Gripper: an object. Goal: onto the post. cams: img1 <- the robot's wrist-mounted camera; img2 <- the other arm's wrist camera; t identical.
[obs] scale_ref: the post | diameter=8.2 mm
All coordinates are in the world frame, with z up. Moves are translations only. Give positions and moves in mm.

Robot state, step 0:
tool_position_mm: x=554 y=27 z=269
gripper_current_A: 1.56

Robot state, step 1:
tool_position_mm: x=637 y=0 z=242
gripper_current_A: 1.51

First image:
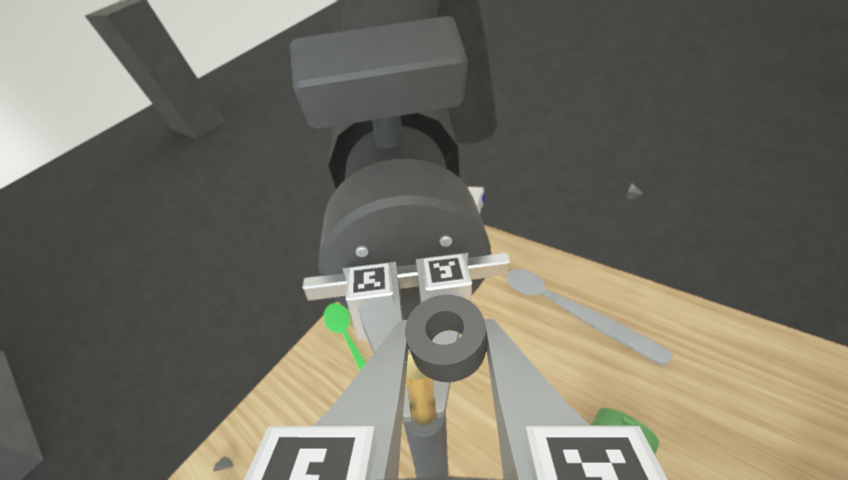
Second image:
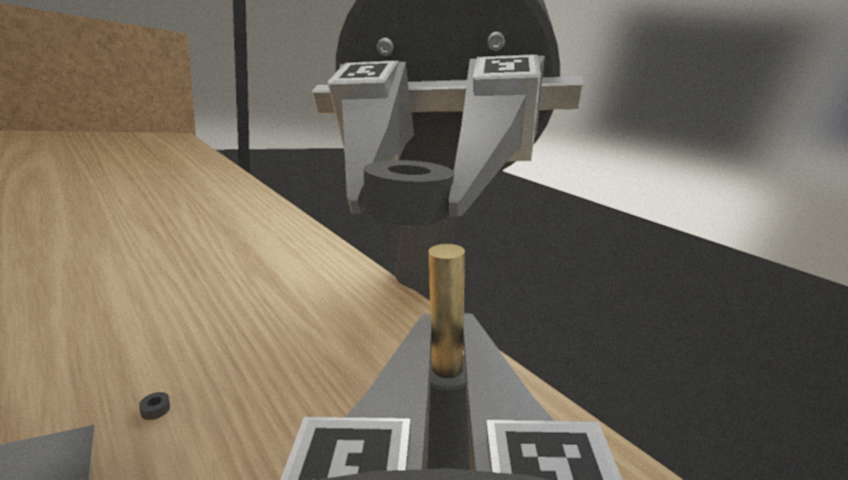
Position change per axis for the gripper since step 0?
x=83 y=-27 z=-27
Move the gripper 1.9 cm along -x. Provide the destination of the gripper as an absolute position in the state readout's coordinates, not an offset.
x=618 y=0 z=242
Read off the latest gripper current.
1.51 A
